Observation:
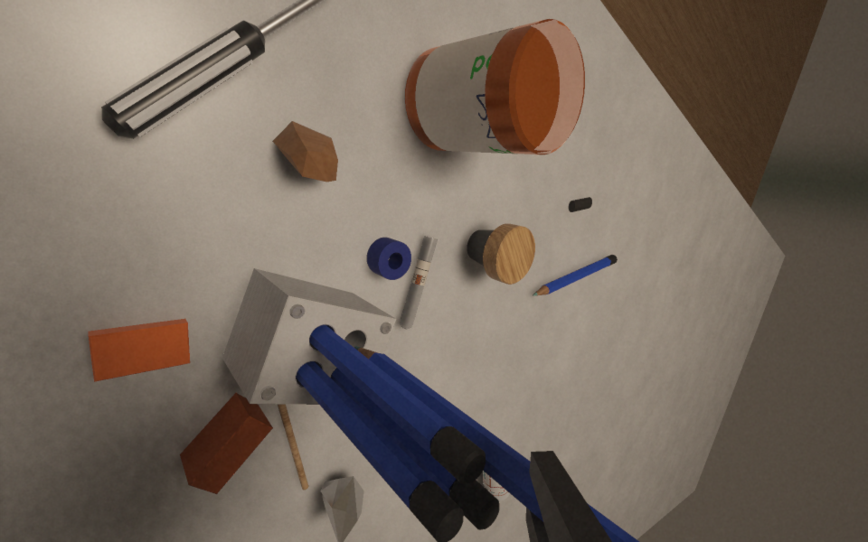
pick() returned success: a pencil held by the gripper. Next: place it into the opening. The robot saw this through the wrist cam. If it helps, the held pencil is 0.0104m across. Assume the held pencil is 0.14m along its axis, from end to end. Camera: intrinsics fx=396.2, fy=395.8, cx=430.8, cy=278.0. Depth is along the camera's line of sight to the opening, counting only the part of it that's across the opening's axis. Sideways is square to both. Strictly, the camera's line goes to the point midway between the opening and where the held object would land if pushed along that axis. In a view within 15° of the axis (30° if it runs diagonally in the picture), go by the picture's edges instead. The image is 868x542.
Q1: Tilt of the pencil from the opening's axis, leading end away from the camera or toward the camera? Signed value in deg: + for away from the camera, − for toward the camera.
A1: 0
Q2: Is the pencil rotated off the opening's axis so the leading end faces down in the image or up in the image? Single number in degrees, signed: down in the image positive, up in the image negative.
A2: 0
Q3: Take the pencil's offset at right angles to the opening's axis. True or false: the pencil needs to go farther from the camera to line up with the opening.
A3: True
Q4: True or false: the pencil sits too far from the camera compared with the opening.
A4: False
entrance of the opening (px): (355,342)
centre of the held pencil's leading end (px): (355,347)
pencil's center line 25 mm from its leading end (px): (385,370)
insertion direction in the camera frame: [-0.63, -0.26, 0.73]
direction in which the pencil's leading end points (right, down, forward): [-0.63, -0.26, 0.73]
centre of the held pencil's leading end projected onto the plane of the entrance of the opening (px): (346,339)
